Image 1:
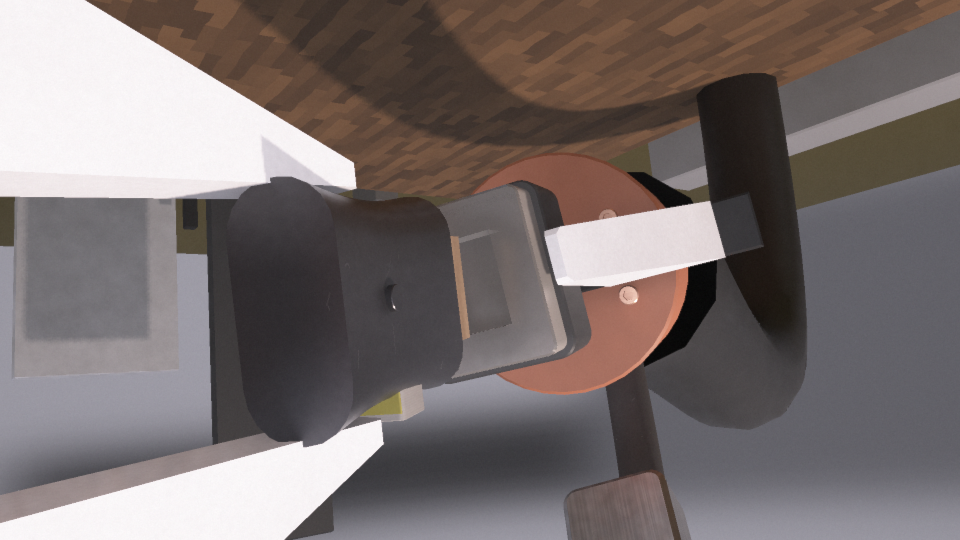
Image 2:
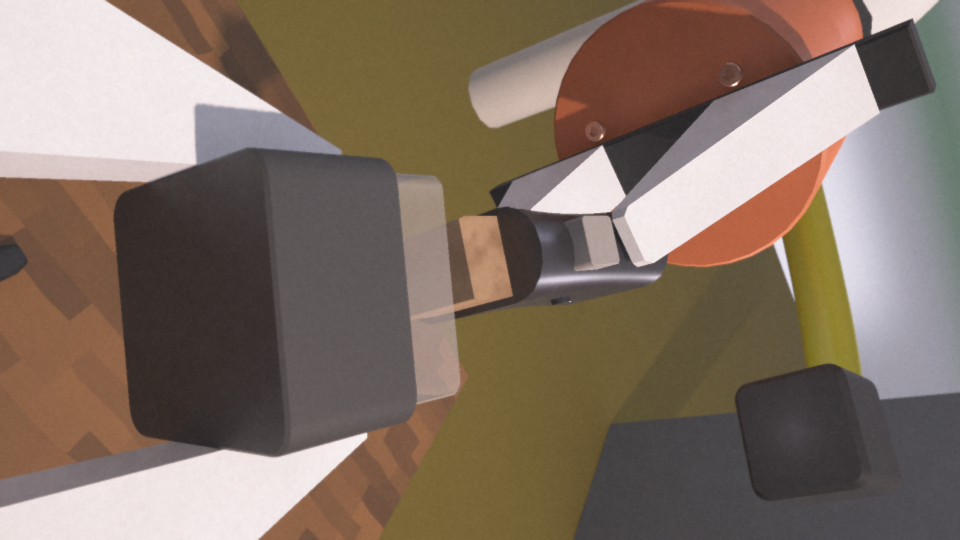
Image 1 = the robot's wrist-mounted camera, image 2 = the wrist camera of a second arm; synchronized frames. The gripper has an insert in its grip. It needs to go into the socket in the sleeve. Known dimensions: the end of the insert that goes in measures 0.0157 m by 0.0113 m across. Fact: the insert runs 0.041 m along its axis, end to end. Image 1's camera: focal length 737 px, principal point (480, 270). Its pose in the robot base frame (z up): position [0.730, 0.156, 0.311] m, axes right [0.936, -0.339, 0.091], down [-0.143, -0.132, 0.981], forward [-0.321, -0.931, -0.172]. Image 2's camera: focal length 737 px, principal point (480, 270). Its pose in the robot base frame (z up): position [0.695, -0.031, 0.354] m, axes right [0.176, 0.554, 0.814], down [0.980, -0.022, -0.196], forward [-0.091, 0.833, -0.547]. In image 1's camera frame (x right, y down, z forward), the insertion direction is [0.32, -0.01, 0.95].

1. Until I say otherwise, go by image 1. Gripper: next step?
Twist the insert 8 degrees counterclockwise, as seen from its rear end. Move the insert 2 mm towards the camera. Then push it straight in.

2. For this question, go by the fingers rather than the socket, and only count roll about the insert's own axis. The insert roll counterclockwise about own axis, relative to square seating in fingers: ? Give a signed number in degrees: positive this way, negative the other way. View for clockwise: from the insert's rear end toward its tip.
0

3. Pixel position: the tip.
(432, 290)

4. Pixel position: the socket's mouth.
(467, 285)

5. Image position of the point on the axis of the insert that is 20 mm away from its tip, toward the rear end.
(375, 298)

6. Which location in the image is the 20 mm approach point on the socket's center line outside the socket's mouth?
(421, 289)

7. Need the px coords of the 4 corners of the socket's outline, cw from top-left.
(425, 248), (488, 229), (512, 324), (447, 340)

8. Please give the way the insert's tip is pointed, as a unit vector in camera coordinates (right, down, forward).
[0.32, -0.03, 0.95]

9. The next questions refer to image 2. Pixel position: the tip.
(428, 271)

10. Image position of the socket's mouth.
(369, 291)

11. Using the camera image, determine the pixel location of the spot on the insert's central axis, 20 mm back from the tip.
(521, 264)

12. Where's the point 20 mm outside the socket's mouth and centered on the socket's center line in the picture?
(475, 282)

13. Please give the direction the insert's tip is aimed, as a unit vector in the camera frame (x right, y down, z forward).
[-0.68, 0.05, -0.73]

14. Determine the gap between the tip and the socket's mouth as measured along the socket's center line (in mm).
11

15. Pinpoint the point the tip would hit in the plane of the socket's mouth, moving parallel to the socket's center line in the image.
(367, 275)

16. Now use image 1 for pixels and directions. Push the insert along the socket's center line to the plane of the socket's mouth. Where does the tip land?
(456, 288)

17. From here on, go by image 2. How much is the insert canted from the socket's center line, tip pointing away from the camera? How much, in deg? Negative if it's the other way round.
1
